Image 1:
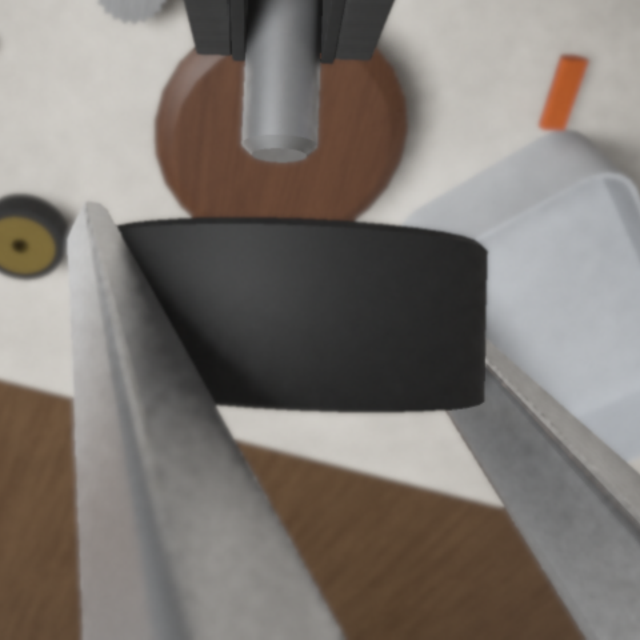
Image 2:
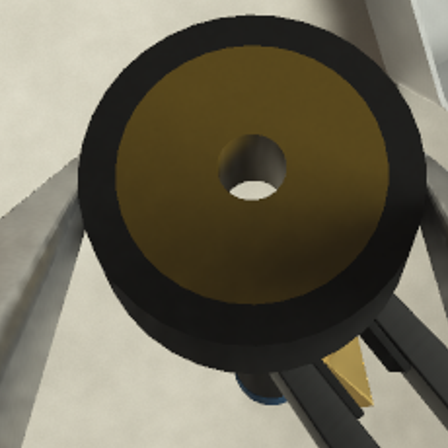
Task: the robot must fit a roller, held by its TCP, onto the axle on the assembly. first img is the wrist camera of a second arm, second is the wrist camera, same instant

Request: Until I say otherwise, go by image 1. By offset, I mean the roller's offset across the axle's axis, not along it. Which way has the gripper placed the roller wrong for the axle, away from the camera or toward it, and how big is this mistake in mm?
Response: Away from the camera, 4.0 mm.

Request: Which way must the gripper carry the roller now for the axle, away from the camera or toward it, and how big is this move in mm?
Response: Toward the camera, 4.0 mm.

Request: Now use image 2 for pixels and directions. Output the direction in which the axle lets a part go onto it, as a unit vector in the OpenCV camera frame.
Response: [0.00, 0.50, 0.87]

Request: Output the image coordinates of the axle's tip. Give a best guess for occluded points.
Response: (280, 242)

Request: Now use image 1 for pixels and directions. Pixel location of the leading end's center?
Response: (290, 242)

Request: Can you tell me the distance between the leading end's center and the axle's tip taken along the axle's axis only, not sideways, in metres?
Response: 0.0095

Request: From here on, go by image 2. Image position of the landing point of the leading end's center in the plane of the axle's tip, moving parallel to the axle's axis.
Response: (253, 230)

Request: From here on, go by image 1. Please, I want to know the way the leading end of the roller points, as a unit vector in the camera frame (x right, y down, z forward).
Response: [0.04, -1.00, 0.05]

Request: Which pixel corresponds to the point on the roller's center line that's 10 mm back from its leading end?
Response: (286, 326)

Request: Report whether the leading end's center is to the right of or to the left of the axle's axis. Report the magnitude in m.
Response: 0.0017 m right

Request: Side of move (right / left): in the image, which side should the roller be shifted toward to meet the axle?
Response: Left

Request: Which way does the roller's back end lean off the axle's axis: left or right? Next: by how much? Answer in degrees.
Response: 0 degrees

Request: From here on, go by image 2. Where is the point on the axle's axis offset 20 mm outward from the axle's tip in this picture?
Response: (284, 199)

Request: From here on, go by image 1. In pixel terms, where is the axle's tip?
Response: (279, 155)

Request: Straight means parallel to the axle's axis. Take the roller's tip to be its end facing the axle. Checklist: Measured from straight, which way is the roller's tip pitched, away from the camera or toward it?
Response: The tip is pitched 2° toward the camera.

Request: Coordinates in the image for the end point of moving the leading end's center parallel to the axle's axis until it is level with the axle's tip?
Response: (293, 164)

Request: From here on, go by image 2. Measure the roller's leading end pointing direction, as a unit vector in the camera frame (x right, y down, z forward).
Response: [0.02, 0.52, 0.85]

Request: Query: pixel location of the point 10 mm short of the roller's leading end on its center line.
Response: (252, 185)

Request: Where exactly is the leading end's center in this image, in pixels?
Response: (254, 210)
